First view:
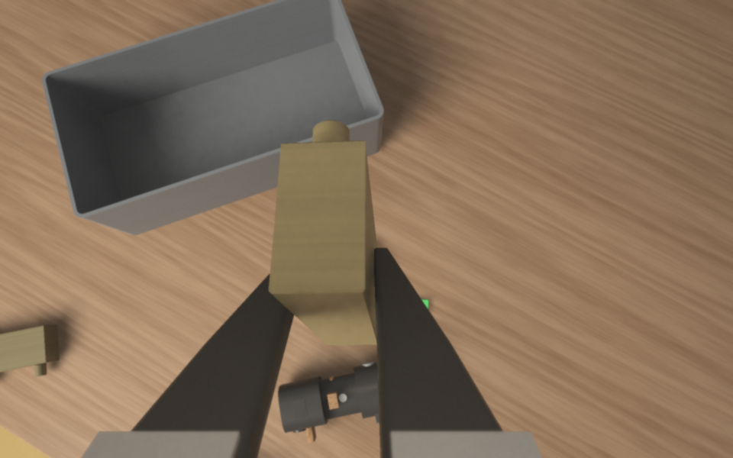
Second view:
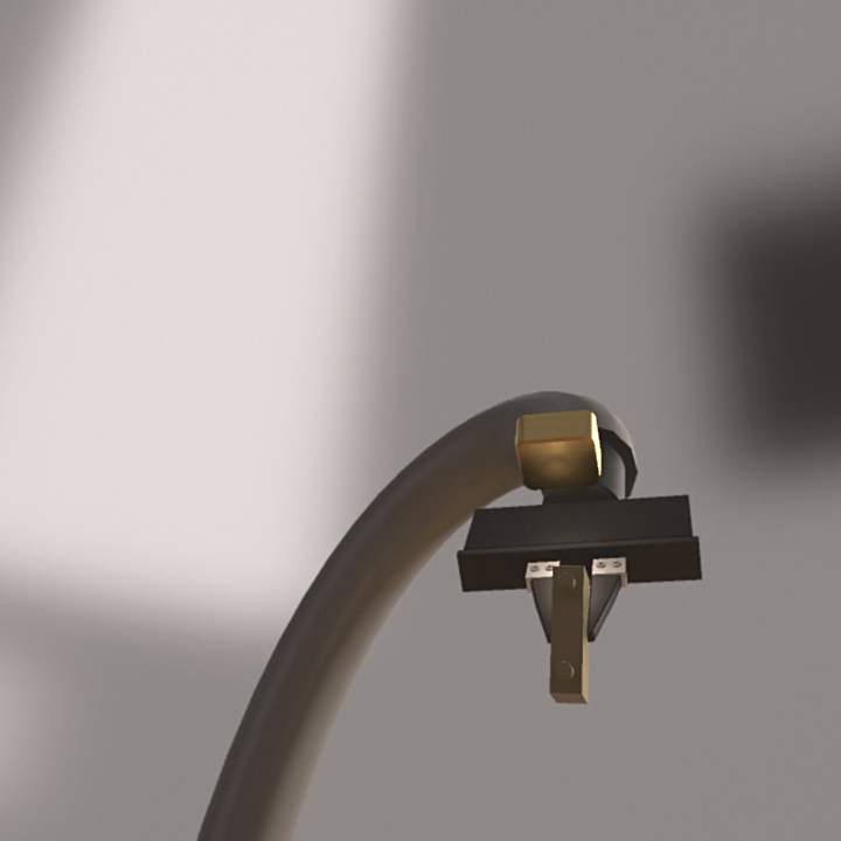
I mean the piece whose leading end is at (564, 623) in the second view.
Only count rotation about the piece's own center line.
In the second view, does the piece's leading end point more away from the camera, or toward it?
toward
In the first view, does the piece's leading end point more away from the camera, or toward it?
away
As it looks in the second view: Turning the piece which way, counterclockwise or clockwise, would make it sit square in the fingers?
counterclockwise
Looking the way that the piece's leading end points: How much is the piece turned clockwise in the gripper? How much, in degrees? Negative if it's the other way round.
-4
